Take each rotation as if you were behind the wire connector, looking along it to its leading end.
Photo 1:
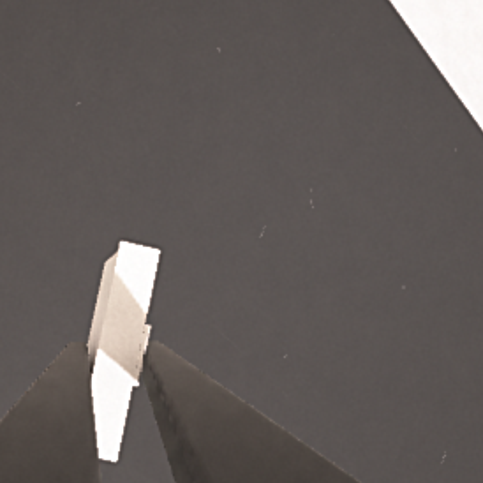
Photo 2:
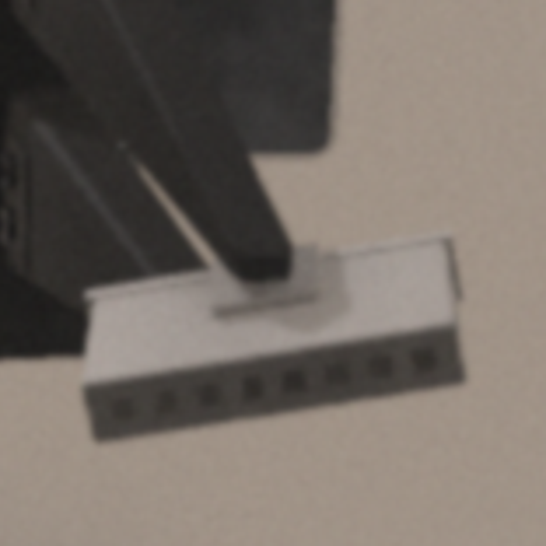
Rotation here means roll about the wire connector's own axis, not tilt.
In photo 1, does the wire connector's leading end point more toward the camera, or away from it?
Away
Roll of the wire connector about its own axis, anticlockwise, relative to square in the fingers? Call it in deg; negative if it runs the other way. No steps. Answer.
-13
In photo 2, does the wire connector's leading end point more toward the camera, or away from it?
Toward
